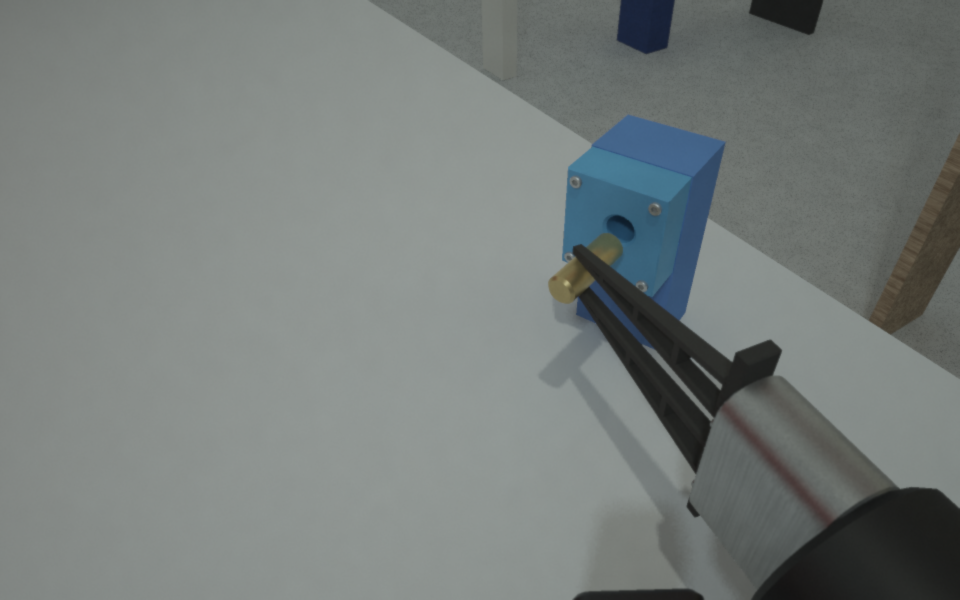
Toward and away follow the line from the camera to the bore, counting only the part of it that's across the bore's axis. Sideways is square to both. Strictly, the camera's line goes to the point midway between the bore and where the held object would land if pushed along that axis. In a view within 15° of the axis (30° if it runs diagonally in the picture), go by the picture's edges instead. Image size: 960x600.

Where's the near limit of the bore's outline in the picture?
(627, 222)
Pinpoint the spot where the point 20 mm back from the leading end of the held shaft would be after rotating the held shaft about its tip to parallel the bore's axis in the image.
(590, 266)
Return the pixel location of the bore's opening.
(618, 230)
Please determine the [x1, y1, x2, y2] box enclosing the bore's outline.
[604, 217, 633, 244]
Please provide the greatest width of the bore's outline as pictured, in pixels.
31
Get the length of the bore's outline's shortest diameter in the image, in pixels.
24
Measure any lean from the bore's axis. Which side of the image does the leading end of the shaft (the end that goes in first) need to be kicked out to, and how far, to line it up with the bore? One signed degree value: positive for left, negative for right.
3°
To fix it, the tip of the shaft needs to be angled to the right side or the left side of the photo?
It needs to be angled to the left side.
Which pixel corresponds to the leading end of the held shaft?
(611, 244)
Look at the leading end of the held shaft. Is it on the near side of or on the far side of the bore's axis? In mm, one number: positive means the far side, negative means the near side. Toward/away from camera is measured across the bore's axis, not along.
3.3
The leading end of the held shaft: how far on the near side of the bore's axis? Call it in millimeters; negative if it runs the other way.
-3.3
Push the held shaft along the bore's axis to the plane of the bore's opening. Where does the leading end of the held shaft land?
(618, 237)
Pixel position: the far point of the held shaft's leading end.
(605, 251)
